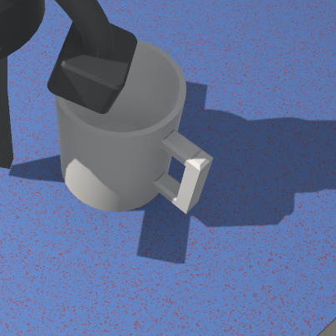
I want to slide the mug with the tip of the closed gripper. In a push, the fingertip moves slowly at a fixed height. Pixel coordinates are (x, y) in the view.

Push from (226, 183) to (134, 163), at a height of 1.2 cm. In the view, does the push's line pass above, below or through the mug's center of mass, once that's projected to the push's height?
Through it

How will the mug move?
It slides along with almost no turn.
